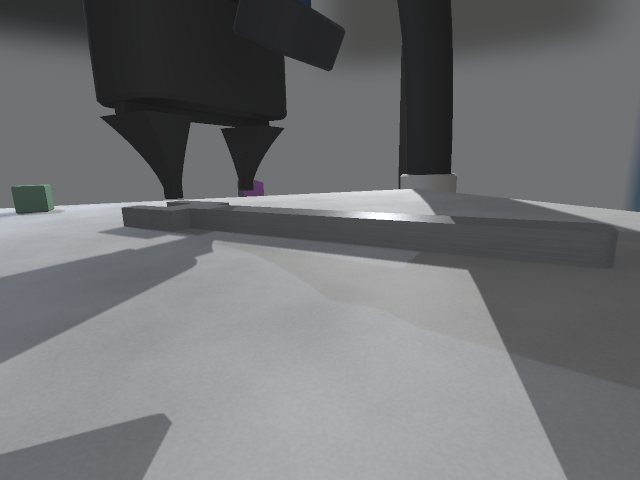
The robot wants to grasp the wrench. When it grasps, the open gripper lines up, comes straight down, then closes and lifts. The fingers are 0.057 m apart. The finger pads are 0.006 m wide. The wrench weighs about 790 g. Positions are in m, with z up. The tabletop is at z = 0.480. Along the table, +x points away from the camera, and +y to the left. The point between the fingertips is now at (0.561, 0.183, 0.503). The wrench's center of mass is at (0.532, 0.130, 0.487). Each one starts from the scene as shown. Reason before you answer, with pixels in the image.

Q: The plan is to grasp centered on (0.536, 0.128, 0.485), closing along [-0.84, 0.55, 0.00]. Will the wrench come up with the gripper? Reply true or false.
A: Open fingertips: (262, 231) and (320, 217)
Their height above the table: 0.005 m
Way in: clear.
The fingers overlap it by 0.008 m from their tips.
Width at the pads: 0.023 m
Once gripped, the pads press on it head-on.
Weight: about 790 g
Center of mass: (289, 222), 0.001 m horizontally from the middle of where it's gripped
The pads can hold that.
Answer: true

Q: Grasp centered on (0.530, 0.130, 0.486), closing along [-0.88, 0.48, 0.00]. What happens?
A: Open fingertips: (261, 232) and (315, 217)
Their height above the table: 0.006 m
Way in: clear.
The fingers overlap it by 0.007 m from their tips.
Width at the pads: 0.022 m
Once gripped, the pads press on it head-on.
Weight: about 790 g
Center of mass: (289, 222), 0.002 m horizontally from the middle of where it's gripped
The pads can hold that.
Answer: It's held firmly, and lifts cleanly.

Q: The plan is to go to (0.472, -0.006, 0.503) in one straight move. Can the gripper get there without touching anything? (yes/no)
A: Path of the gripper's tip: (214, 193) to (600, 201)
Height above the table: 0.023 m to 0.023 m
Nothing is in the way.
Answer: yes

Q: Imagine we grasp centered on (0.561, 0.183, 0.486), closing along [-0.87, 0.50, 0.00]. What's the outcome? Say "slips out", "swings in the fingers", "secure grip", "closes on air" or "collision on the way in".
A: Open fingertips: (181, 225) and (244, 213)
Their height above the table: 0.006 m
Way in: clear.
The fingers overlap it by 0.008 m from their tips.
Width at the pads: 0.023 m
Once gripped, the pads press on it head-on.
Weight: about 790 g
Center of mass: (289, 222), 0.060 m horizontally from the middle of where it's gripped
That's more twist than the pads can resist.
Answer: swings in the fingers

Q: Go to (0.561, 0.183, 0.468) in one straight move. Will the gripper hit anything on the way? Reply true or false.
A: Path of the gripper's tip: (214, 193) to (218, 244)
Height above the table: 0.023 m to -0.012 m
After 0.023 m, a finger hits the table at (177, 234).
Answer: true

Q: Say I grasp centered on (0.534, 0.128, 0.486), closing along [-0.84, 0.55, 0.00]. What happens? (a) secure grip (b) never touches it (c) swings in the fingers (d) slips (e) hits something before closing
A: Open fingertips: (261, 230) and (319, 216)
Their height above the table: 0.006 m
Way in: clear.
The fingers overlap it by 0.007 m from their tips.
Width at the pads: 0.023 m
Once gripped, the pads press on it head-on.
Weight: about 790 g
Center of mass: (289, 222), 0.001 m horizontally from the middle of where it's gripped
The pads can hold that.
Answer: a
